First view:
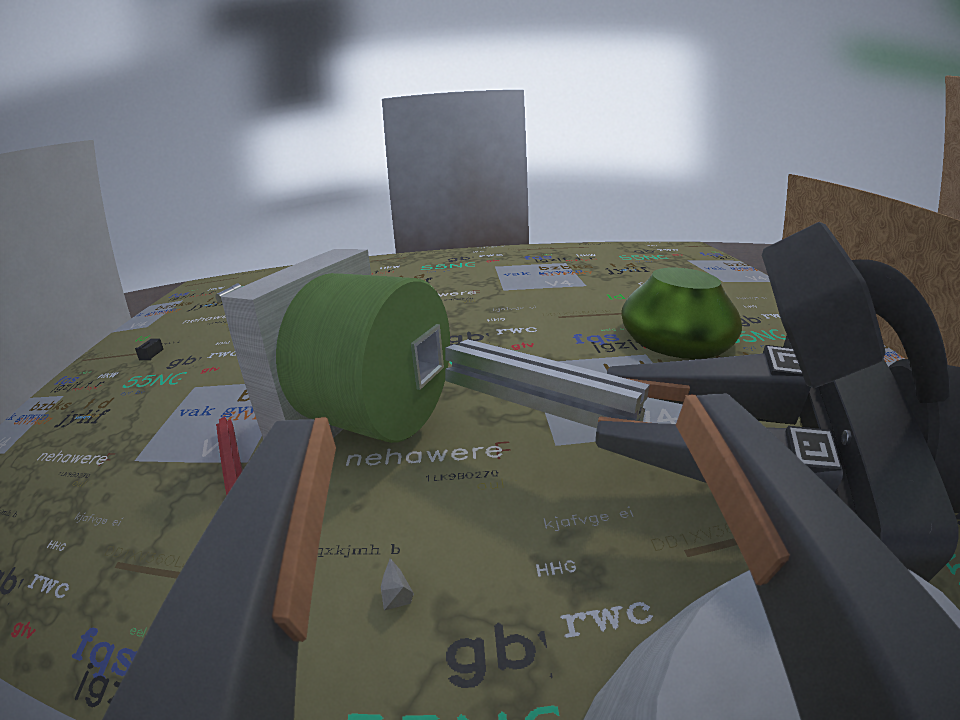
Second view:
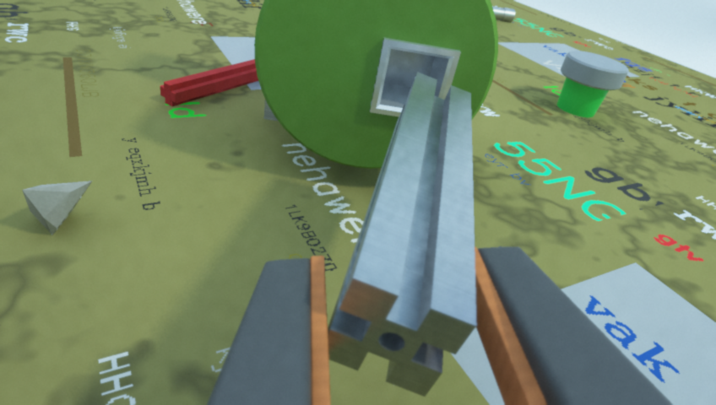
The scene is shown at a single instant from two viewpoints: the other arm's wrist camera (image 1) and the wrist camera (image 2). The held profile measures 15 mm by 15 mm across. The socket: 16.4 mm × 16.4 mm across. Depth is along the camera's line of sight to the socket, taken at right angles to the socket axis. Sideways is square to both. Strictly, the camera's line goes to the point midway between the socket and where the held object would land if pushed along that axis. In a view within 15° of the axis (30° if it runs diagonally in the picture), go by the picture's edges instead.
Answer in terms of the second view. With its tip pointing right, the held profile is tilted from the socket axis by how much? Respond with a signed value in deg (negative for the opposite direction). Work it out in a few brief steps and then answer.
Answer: Tip at (432, 107)
50 mm back along its center line: (415, 205)
If it were straight, that would be at (469, 219)
The difference has a component of 47.2 px left
At about 5.65 px/mm, that's 47.2 / 5.65 = 8.4 mm
Its back end leans asin(8.4 / 50) = 10° that way, so its tip points right
=> 10
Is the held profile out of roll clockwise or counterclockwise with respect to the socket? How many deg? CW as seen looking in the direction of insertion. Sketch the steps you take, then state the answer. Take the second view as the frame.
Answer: Across its tip, its midline runs from (406, 97) to (458, 118)
Matched to the socket, that would run from (405, 101) to (460, 114)
So it's rolled about 9° clockwise
=> Clockwise, 9 degrees
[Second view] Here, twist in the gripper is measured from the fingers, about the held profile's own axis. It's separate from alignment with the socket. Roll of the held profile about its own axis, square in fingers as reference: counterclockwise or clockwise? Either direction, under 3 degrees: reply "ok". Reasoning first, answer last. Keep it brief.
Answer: Across its tip, its midline runs from (406, 97) to (458, 118)
Square in the fingers, that would run from (404, 106) to (461, 109)
So it's rolled about 19° clockwise
=> Clockwise
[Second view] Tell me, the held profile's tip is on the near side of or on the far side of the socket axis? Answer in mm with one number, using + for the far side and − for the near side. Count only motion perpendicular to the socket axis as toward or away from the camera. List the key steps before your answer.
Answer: The second view: tip at (432, 107), socket at (413, 83)
The first view: tip at (456, 359), socket at (430, 356)
Let g be the gap along the axis, d the offset away from the second view's camera, and s the offset to the right in the second view
s ≈ 3.0 mm
In the second view it looks 7.7 mm out along the axis: 0.36 g + 0.93 d - 0.03 s = 7.7
In the first view it looks 11.7 mm out along the axis: 0.87 g + 0.42 d + 0.25 s = 11.7
Solving: g = 10.5 mm, d = 4.3 mm
=> 4.3
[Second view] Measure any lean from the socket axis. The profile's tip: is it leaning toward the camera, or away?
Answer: away
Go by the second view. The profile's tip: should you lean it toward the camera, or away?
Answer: toward
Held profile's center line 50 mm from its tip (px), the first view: (561, 389)
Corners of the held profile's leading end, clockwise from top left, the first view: (445, 347), (467, 339), (467, 371), (445, 381)
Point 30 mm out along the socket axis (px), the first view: (494, 367)
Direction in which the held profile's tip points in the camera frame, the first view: [-0.81, -0.22, 0.55]
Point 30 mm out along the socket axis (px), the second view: (426, 129)
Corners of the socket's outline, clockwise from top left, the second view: (391, 49), (449, 59), (434, 114), (379, 105)
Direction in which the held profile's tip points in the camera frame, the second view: [0.20, -0.52, 0.83]
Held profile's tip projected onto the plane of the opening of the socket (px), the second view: (427, 93)
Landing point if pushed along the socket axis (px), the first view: (435, 356)
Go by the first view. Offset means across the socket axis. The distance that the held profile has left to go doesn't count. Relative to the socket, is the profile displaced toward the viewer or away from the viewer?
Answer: Away from the viewer
